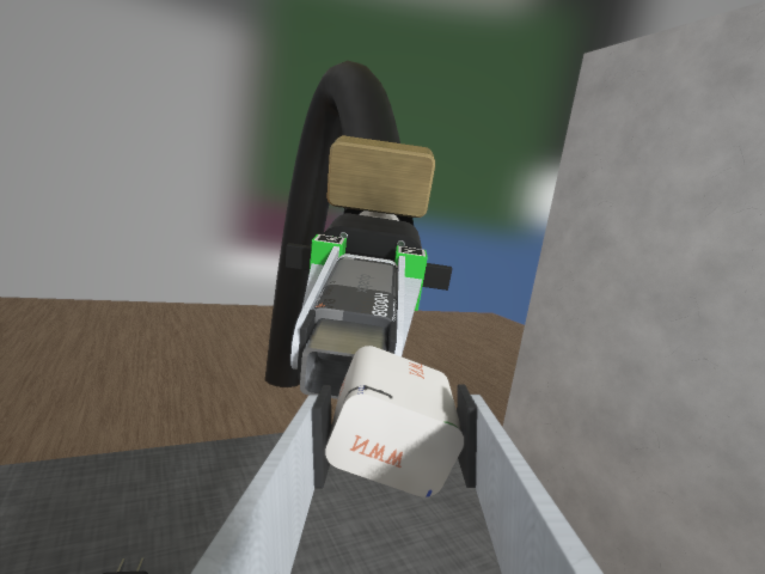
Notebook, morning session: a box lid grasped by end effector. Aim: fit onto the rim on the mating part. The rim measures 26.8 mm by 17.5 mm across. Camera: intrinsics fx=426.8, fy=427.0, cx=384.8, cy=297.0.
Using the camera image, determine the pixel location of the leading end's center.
x=393, y=388
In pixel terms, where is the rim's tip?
x=341, y=376
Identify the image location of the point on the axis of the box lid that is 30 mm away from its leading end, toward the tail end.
x=394, y=445
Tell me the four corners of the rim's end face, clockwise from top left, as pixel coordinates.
x=302, y=346, x=386, y=358, x=379, y=404, x=299, y=393
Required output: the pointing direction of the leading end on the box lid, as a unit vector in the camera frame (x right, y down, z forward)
[0.01, -0.27, 0.96]
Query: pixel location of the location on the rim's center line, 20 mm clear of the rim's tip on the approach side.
x=332, y=413
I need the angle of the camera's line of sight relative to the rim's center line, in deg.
32°
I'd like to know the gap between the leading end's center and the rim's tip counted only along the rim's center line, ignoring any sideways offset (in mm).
4 mm
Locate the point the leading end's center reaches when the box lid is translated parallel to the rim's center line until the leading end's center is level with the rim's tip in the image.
x=394, y=382
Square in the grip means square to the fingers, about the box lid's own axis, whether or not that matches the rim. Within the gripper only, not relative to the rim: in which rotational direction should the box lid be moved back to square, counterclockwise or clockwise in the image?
Counterclockwise
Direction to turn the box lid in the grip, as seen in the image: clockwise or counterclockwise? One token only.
counterclockwise
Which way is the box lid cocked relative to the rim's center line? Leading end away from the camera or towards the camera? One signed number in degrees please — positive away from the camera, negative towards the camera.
5
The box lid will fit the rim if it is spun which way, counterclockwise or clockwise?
counterclockwise
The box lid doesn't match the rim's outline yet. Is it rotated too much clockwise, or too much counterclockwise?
It's rotated too much clockwise.
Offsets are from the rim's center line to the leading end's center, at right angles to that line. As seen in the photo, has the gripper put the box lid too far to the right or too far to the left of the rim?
It has put it too far to the right.
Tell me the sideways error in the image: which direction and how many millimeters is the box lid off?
Right, 17 mm
